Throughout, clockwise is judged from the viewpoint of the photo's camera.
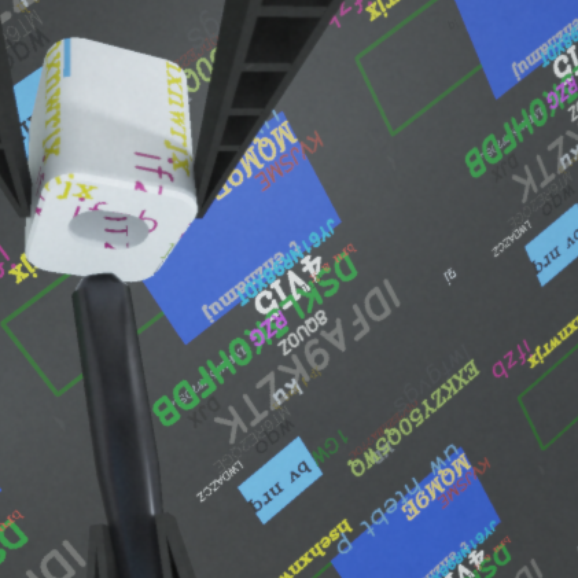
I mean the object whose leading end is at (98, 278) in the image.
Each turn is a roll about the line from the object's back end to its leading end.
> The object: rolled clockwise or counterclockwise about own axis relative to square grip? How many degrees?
clockwise, 14°

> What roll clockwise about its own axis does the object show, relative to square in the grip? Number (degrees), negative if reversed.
14
